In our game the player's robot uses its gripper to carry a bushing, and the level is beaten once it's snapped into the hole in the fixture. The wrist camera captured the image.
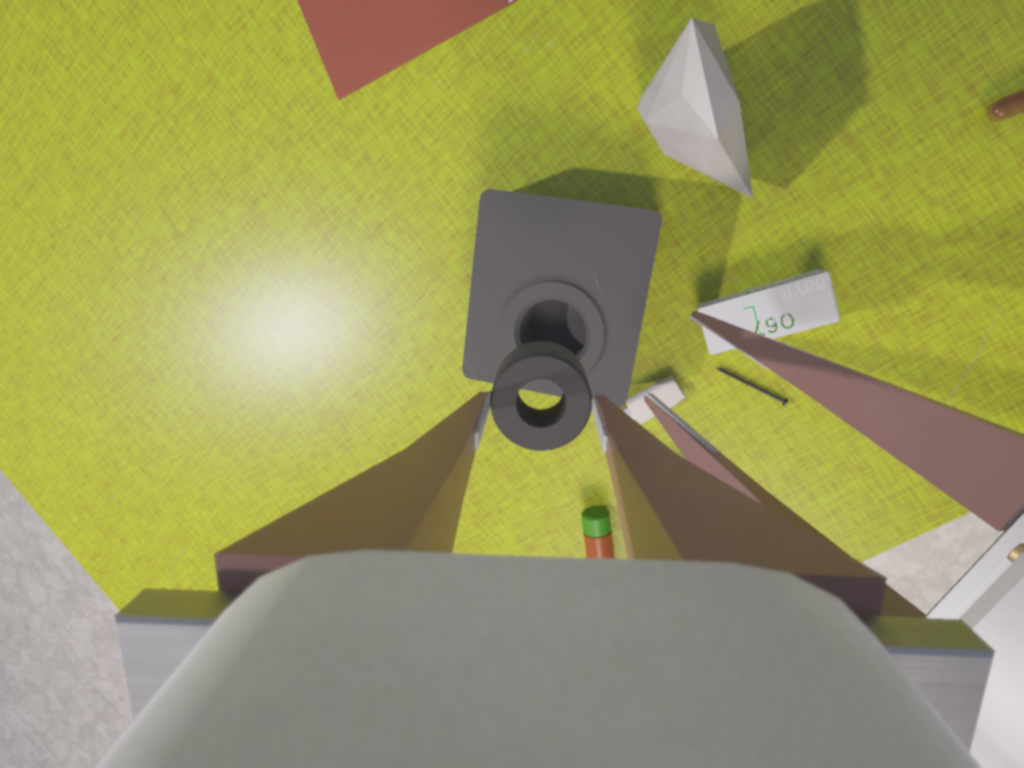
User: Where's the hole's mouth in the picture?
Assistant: (551, 334)

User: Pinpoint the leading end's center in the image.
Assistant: (540, 386)

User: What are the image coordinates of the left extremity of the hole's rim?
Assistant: (518, 332)

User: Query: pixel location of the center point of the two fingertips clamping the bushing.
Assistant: (540, 398)

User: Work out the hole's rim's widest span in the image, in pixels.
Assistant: 68

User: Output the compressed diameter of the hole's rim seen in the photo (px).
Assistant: 66

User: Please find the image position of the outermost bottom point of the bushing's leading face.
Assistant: (540, 430)

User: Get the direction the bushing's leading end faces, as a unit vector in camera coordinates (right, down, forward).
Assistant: [0.04, -0.24, 0.97]

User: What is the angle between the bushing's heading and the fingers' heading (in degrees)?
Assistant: 0

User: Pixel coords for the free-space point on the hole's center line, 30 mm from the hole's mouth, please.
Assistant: (538, 348)

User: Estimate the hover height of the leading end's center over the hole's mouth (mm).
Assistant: 74

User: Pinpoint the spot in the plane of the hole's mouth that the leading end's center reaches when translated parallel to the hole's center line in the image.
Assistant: (574, 341)

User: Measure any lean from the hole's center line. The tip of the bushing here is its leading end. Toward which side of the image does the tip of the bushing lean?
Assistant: Left

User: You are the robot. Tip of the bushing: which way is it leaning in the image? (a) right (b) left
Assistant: b

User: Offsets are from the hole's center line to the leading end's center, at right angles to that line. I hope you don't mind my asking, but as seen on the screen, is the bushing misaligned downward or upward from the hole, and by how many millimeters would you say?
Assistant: Downward, 3 mm

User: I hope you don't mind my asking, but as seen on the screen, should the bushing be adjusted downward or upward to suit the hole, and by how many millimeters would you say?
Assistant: Upward, 3 mm

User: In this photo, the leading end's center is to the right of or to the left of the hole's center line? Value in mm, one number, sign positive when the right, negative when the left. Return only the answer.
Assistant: 10

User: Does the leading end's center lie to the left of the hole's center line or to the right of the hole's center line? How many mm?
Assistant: 10 mm right

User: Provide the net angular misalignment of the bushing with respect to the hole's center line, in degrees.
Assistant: 12
